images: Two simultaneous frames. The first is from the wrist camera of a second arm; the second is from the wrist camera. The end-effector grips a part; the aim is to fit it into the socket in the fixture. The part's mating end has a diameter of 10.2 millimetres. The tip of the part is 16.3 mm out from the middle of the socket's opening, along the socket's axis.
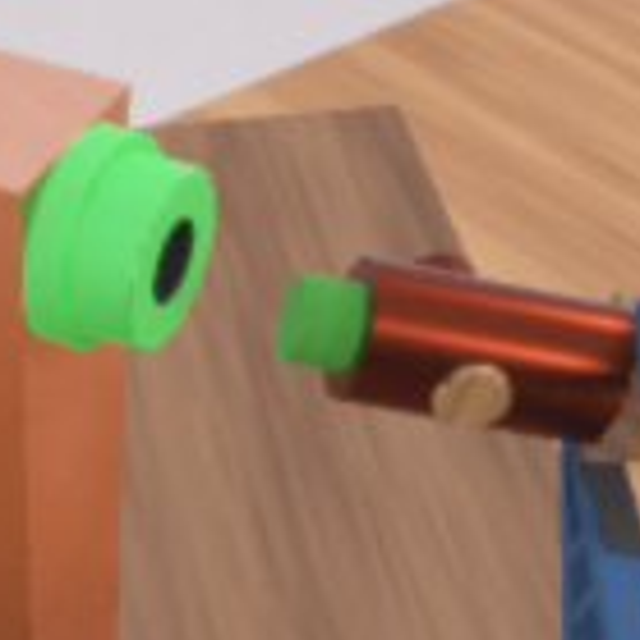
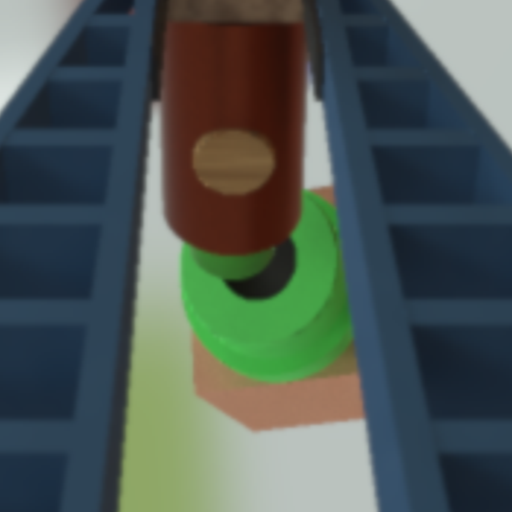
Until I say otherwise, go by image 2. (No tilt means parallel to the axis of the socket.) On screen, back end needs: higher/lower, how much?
Lower, 30°
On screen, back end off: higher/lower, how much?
Higher, 30°
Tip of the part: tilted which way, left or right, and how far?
13° to the left
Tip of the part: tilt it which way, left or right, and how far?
13° to the right
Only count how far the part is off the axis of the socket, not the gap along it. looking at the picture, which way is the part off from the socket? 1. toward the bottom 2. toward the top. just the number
1
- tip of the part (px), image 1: [290, 316]
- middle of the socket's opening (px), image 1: [174, 262]
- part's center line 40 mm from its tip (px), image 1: [623, 380]
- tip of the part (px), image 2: [231, 248]
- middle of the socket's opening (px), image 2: [257, 259]
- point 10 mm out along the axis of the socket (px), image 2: [240, 237]
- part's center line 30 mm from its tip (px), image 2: [233, 40]
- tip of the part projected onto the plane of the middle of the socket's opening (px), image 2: [261, 283]
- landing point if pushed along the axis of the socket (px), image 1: [161, 277]
